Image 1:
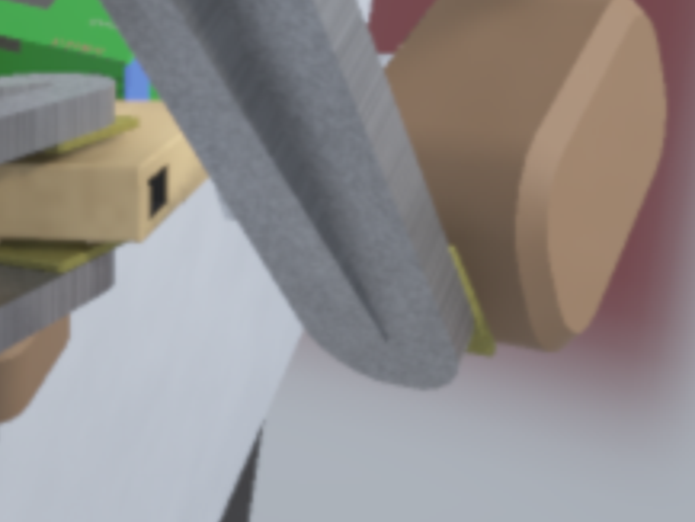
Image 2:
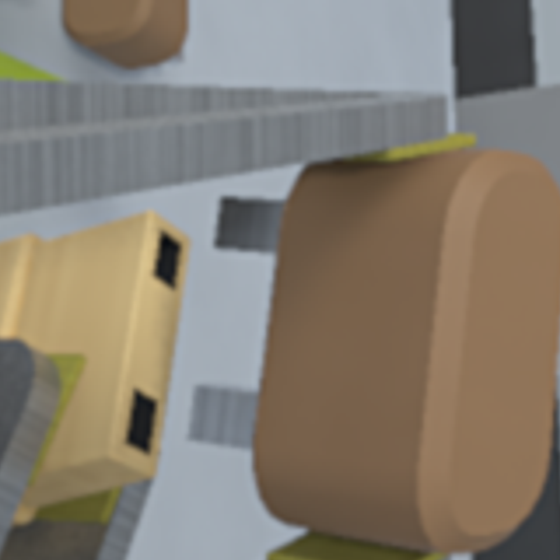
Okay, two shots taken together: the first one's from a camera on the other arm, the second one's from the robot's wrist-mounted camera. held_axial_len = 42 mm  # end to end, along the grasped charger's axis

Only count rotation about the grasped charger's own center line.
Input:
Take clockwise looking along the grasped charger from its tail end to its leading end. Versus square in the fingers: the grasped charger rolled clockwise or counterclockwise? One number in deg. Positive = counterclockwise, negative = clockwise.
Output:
-11
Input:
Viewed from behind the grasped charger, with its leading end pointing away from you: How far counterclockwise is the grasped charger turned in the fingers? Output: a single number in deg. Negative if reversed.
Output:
-11
